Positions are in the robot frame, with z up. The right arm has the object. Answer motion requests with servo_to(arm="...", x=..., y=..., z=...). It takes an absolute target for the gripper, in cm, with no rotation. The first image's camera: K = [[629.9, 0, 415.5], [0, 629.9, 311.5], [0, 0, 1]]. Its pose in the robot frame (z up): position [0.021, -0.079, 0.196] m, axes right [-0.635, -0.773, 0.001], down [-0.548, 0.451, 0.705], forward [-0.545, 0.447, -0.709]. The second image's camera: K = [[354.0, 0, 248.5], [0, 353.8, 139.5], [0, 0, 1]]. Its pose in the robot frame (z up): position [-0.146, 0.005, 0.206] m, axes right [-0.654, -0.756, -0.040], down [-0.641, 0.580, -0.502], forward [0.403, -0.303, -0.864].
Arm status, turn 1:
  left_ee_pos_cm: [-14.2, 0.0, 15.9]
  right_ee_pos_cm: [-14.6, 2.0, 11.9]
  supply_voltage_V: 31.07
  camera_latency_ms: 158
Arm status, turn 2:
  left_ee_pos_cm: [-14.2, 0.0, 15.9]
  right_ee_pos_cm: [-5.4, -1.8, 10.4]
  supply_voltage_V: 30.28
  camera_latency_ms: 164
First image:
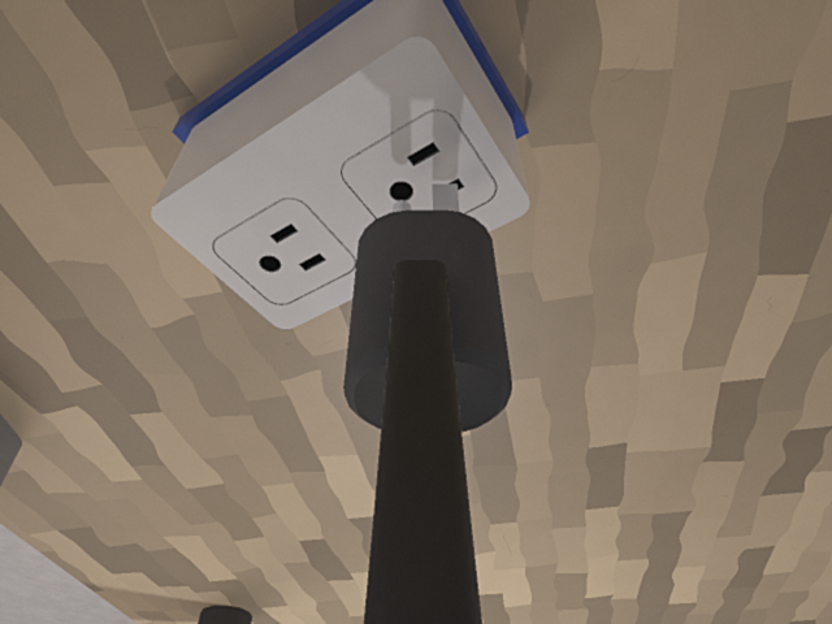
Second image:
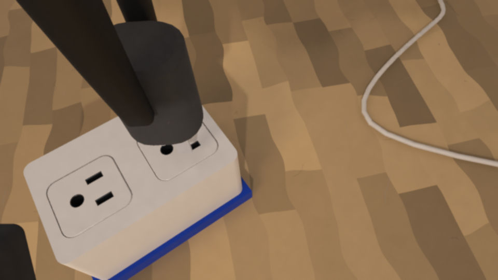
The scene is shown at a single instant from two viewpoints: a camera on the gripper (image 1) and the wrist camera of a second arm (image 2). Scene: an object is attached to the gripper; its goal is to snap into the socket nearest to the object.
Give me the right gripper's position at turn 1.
[-14.6, 2.0, 11.9]
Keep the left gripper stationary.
servo_to(arm="left", x=-14.2, y=0.0, z=15.9)
